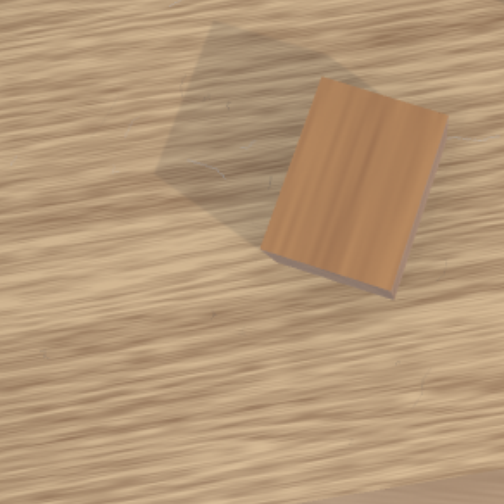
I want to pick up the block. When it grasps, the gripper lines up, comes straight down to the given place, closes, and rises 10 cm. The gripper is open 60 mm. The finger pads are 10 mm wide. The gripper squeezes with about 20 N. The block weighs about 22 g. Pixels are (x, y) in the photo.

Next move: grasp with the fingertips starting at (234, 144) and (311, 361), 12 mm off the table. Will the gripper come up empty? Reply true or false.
true
